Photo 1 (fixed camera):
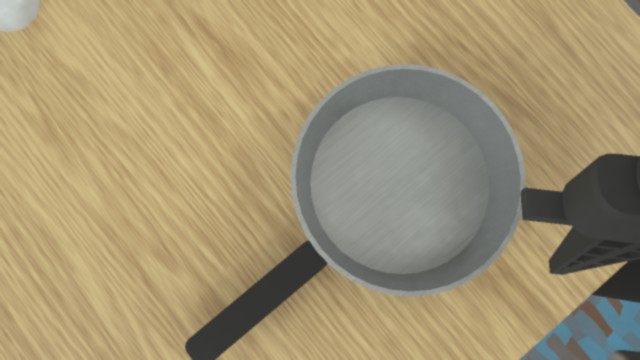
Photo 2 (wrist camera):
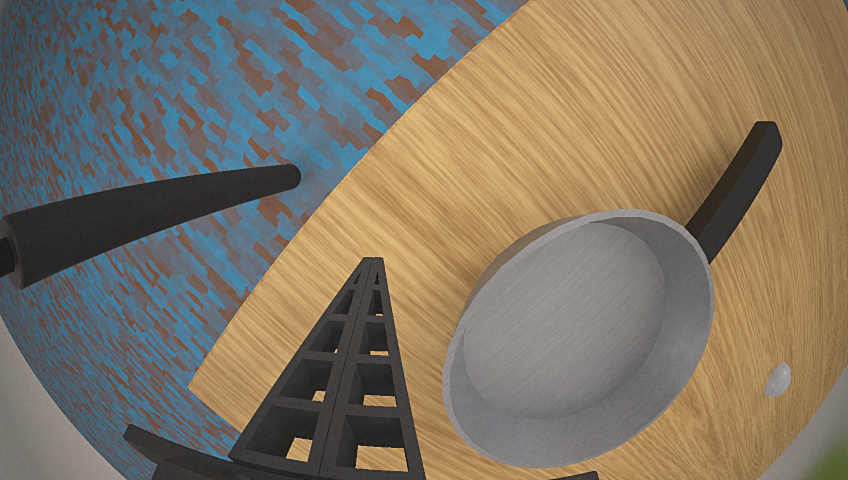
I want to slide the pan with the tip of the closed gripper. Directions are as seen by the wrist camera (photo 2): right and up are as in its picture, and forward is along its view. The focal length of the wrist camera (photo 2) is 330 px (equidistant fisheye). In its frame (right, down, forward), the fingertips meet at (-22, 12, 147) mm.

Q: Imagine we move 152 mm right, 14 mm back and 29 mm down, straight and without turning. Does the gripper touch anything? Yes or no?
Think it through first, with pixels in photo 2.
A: Path of the gripper's tip: (374, 265) to (674, 317)
Height above the table: 21 mm to 41 mm
After 34 mm, a finger hits the pan at (467, 313).
Answer: Yes

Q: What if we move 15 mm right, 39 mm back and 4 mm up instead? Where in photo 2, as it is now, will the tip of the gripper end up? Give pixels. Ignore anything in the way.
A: (400, 262)

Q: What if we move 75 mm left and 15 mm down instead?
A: (232, 292)
